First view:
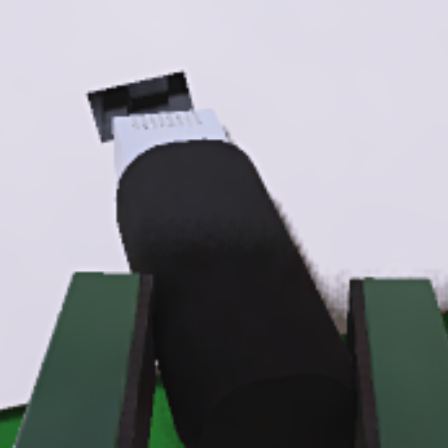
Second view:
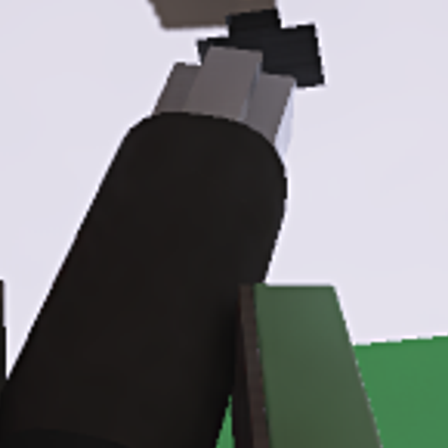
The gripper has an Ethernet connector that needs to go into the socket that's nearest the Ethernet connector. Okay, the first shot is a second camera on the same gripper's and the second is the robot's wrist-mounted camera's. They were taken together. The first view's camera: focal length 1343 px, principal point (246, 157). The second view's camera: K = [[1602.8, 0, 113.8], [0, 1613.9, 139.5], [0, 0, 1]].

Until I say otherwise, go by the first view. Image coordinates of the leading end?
(163, 137)
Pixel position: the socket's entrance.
(142, 107)
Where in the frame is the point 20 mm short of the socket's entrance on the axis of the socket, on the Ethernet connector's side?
(144, 189)
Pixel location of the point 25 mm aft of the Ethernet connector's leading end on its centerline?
(205, 246)
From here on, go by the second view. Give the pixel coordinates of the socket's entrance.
(260, 62)
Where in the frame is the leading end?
(233, 98)
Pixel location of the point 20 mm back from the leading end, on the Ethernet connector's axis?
(189, 213)
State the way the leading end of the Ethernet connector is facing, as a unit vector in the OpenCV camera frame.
[0.25, -0.51, 0.82]
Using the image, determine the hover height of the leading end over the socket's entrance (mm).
8
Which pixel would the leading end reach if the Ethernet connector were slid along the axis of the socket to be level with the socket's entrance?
(237, 60)
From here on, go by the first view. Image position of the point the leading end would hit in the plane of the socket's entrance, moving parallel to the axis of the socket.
(161, 107)
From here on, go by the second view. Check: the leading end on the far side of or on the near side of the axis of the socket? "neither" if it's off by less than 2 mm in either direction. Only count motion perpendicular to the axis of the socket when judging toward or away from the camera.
neither
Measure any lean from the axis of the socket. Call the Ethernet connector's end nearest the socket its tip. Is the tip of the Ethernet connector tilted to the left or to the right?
The tip is tilted to the right.
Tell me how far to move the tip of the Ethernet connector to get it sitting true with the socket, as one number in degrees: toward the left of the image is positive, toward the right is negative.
8°
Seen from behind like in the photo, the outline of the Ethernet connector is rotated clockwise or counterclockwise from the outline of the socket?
clockwise
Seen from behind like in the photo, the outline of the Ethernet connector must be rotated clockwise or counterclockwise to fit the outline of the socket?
counterclockwise
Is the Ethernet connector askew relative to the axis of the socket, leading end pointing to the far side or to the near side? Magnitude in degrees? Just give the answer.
2 degrees to the near side
